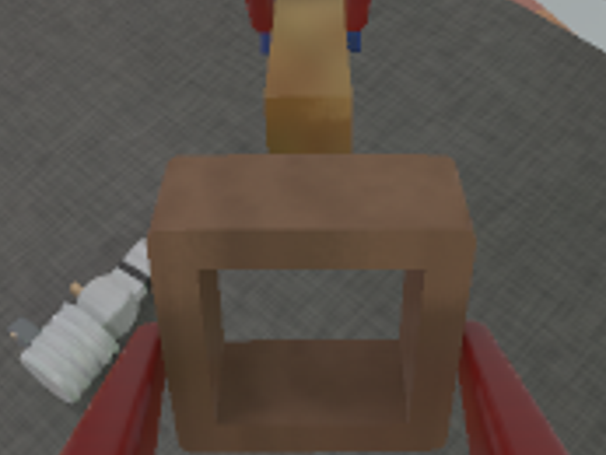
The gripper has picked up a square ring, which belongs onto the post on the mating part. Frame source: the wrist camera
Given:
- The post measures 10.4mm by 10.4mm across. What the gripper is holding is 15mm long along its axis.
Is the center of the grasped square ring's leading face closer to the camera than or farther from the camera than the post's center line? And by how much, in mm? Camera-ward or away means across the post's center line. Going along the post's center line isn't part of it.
12.0 mm farther
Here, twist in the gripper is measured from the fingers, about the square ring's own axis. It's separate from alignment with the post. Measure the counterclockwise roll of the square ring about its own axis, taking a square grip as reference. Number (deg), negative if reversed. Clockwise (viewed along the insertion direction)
0
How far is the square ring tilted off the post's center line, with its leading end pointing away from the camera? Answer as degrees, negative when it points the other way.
0
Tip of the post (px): [309, 134]
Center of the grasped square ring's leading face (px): [311, 269]
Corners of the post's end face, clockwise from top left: [264, 97], [351, 95], [351, 170], [268, 172]
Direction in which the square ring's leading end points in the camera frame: [-0.04, -0.67, 0.74]
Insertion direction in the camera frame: [-0.04, -0.67, 0.74]
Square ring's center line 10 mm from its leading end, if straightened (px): [311, 324]
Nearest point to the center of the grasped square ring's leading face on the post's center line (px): [308, 183]
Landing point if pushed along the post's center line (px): [311, 216]
